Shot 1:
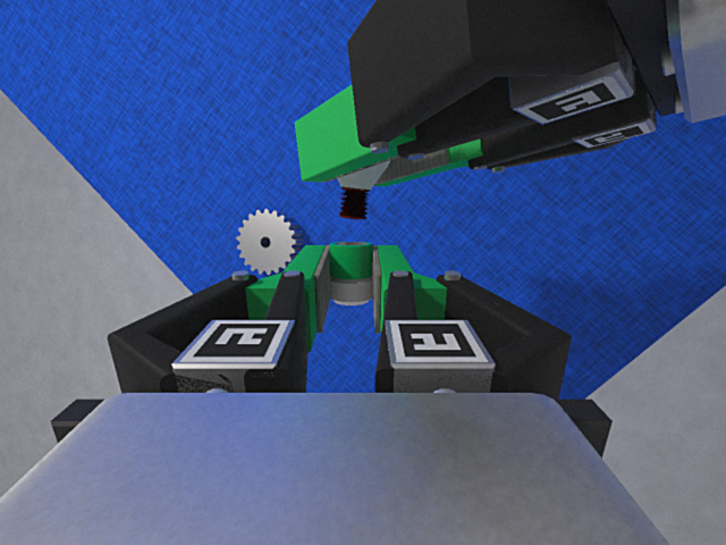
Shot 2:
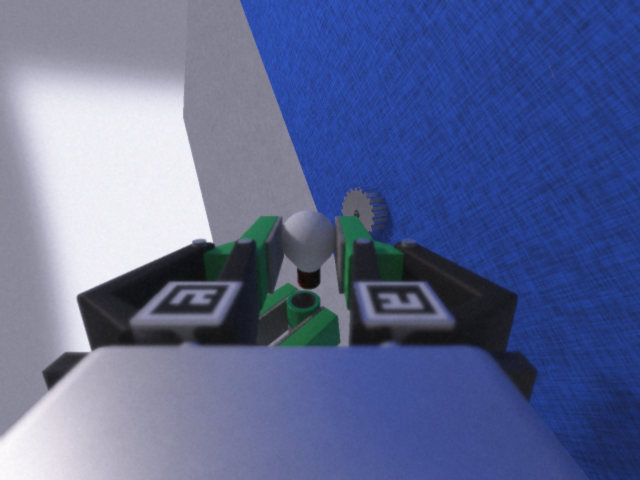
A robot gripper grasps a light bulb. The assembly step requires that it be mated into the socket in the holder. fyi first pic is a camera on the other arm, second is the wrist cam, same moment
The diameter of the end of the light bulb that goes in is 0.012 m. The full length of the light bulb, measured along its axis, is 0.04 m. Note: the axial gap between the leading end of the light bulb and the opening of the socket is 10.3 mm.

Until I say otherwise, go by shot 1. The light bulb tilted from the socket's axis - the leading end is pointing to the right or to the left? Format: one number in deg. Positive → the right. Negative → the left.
-6
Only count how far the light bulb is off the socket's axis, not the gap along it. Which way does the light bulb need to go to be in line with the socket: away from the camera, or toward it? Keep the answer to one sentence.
It needs to go toward the camera.
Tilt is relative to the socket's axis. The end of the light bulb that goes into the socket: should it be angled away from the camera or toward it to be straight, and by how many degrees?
Toward the camera, 5°
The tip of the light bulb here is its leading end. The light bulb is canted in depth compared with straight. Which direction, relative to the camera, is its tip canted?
Away from the camera
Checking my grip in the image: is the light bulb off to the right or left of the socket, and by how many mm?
Right, 0.8 mm
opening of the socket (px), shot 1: (351, 243)
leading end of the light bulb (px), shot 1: (352, 217)
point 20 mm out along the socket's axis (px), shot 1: (350, 193)
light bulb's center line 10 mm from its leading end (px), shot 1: (355, 192)
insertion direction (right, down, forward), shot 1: [0.00, 0.98, 0.18]
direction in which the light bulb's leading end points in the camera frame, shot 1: [-0.11, 0.96, 0.27]
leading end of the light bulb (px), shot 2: (308, 282)
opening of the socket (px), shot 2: (303, 300)
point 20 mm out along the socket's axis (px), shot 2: (302, 268)
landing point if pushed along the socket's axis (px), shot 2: (309, 298)
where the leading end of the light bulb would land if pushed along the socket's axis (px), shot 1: (353, 242)
